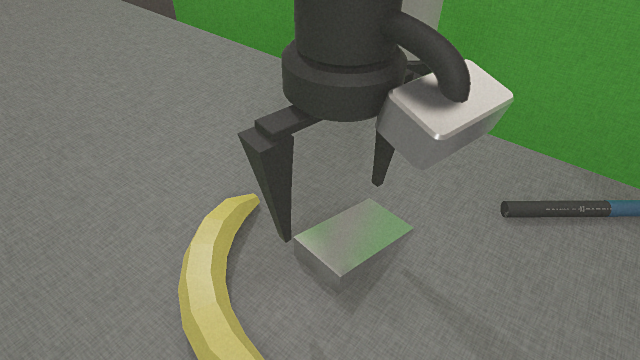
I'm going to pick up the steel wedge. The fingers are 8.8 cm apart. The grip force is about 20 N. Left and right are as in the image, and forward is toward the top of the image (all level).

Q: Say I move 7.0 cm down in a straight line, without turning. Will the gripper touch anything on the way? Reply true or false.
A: true
